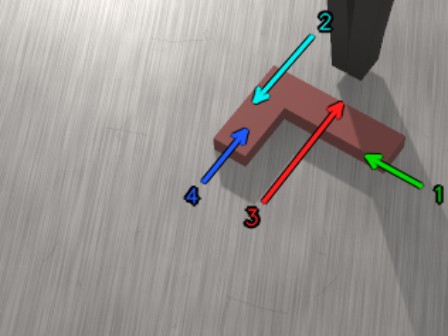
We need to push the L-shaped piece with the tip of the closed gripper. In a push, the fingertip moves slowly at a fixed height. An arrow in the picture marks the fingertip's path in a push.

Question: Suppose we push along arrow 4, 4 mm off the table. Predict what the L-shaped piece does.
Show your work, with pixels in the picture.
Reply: The push goes from (204, 181) to (245, 130).
In the picture, it goes mostly up.
The center of mass is at (304, 121).
The push's line passes left of the center of mass.
Pushing up, left of the center of mass, turns it clockwise.
Answer: It slides, and turns clockwise by about 10° (seen from above).
